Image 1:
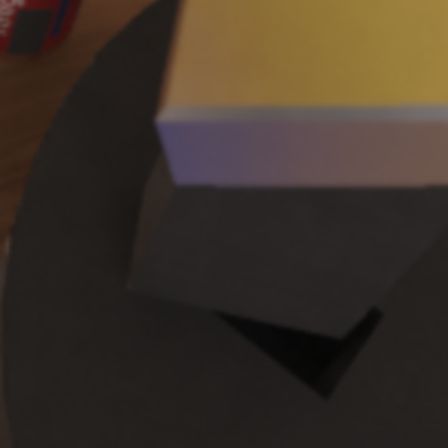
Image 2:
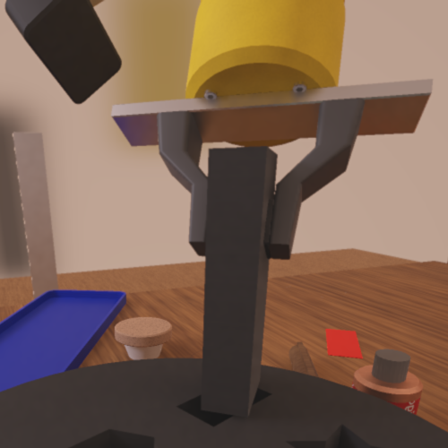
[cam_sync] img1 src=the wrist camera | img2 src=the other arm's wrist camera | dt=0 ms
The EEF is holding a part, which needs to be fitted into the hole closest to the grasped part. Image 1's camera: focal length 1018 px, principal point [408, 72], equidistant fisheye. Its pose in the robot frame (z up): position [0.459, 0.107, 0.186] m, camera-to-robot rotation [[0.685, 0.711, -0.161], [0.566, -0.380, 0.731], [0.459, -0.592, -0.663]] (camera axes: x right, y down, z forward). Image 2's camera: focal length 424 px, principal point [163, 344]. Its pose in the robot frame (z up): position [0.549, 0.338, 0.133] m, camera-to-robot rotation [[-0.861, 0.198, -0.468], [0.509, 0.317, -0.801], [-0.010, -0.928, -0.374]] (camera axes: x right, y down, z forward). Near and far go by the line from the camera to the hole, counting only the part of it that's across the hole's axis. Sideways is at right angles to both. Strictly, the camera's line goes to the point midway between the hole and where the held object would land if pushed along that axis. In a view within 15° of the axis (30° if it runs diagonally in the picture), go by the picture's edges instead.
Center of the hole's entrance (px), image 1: [265, 285]
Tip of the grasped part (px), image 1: [241, 264]
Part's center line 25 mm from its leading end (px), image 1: [290, 191]
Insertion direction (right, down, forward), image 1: [-0.46, 0.59, 0.66]
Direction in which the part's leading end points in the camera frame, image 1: [-0.43, 0.60, 0.68]
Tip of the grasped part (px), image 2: [232, 394]
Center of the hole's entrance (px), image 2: [225, 400]
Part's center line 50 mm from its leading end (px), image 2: [238, 287]
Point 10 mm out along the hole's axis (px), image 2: [226, 380]
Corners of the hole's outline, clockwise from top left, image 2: [176, 406], [234, 378], [272, 394], [213, 427]
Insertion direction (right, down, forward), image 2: [0.01, 0.93, 0.37]
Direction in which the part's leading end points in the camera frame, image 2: [0.01, 0.94, 0.34]
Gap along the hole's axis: 0.9 mm
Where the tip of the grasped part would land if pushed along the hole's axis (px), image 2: [232, 395]
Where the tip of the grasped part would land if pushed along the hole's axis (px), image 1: [240, 267]
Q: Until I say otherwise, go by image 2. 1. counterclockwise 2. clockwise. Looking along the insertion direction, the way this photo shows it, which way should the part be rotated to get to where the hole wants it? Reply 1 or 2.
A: 2
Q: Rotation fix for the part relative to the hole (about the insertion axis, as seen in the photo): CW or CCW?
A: CW
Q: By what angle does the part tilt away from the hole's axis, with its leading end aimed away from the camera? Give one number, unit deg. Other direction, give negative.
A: -2
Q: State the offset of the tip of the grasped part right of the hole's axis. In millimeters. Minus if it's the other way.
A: 3.0
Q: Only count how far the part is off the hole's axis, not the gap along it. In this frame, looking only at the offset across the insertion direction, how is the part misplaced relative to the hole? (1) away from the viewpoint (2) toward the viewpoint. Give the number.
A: 1
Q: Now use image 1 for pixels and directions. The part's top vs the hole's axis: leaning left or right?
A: Left
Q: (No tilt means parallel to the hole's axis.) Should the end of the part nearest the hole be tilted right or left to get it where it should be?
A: left
